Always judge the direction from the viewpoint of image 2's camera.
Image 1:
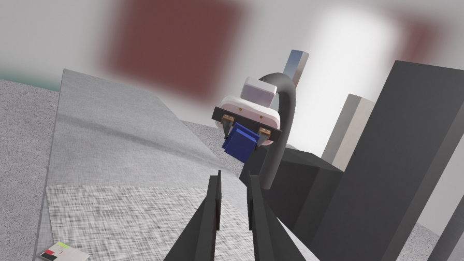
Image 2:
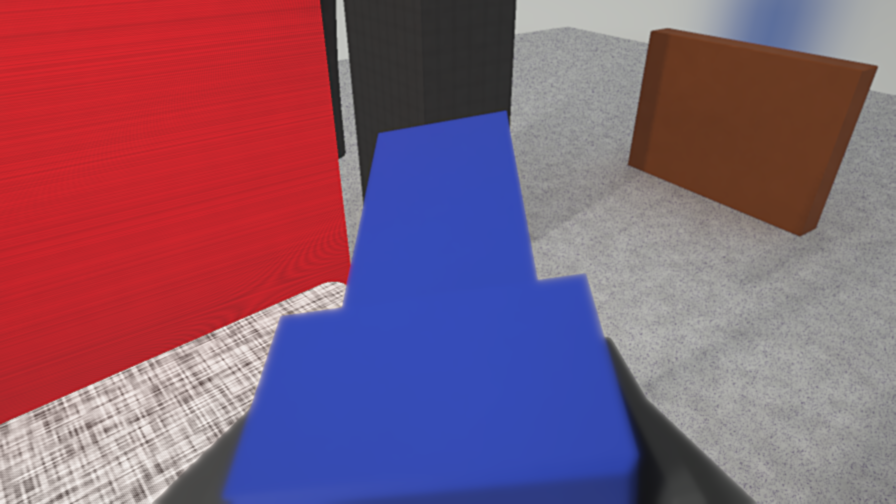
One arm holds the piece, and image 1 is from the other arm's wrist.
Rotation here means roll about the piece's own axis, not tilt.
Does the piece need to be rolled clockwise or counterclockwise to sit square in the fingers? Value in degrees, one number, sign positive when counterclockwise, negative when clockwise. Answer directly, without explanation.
-10
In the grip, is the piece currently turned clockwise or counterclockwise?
Counterclockwise
